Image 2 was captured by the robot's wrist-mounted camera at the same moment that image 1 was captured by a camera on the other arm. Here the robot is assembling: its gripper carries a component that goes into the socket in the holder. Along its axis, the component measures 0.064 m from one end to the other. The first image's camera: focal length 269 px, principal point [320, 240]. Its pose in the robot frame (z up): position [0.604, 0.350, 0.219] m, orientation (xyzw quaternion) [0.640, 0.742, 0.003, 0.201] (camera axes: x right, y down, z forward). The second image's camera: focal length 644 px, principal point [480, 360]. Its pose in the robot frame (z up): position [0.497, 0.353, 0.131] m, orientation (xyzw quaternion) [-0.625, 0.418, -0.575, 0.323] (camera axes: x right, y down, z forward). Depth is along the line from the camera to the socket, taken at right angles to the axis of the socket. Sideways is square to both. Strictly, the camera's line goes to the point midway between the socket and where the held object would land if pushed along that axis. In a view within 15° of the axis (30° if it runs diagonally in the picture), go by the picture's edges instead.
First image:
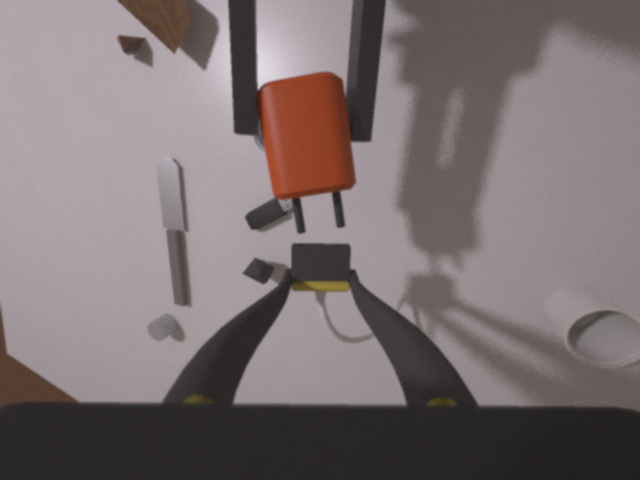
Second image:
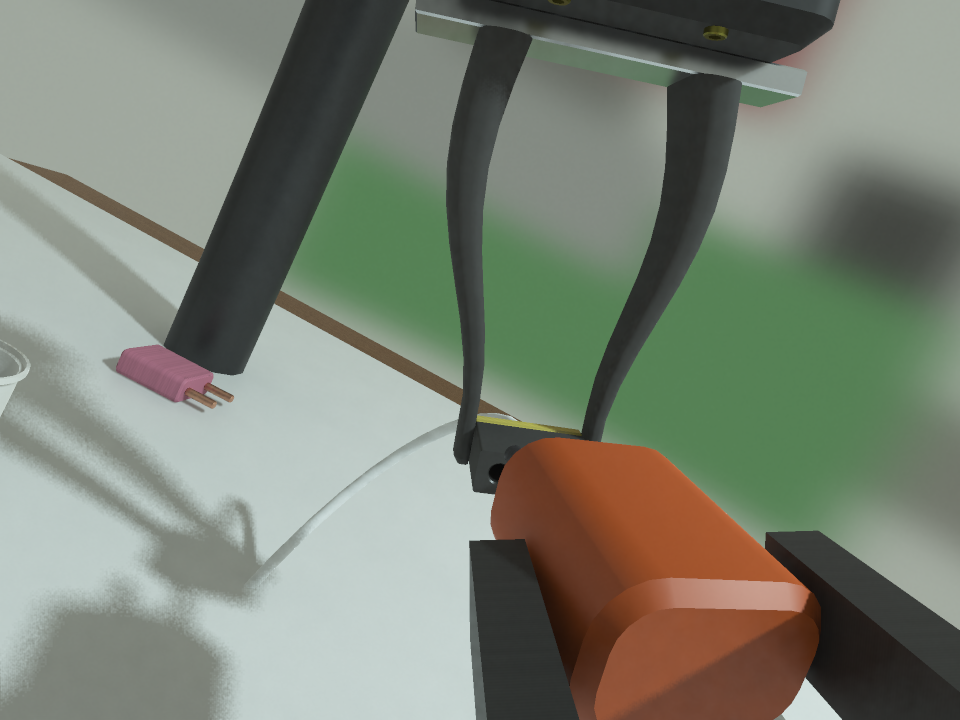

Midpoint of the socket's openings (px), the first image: [320, 245]
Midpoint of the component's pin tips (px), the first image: [321, 230]
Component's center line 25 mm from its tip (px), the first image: [313, 177]
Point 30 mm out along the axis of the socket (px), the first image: [321, 186]
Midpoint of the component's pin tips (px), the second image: [552, 456]
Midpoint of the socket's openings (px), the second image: [536, 479]
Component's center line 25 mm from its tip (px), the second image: [595, 516]
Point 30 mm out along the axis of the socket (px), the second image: [560, 549]
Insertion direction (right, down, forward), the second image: [-0.08, -0.30, 0.95]
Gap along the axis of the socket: 9 mm
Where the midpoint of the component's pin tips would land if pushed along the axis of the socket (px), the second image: [545, 439]
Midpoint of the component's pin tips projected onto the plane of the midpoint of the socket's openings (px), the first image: [321, 249]
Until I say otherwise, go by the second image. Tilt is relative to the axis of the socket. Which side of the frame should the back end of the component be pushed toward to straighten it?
Left
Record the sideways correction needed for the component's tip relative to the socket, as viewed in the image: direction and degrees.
Right, 8°
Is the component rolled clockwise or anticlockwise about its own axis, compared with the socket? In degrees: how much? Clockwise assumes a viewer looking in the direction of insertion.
2° clockwise
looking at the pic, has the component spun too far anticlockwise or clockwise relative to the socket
clockwise
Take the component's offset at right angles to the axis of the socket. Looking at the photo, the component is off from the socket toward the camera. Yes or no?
Yes
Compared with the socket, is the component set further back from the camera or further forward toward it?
Further forward
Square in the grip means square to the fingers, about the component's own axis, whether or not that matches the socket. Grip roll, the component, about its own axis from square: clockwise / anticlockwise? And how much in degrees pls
12° clockwise
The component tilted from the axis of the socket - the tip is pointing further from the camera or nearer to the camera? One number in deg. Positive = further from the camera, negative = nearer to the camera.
-5
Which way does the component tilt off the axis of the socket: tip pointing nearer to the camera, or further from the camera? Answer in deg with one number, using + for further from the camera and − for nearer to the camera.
-5
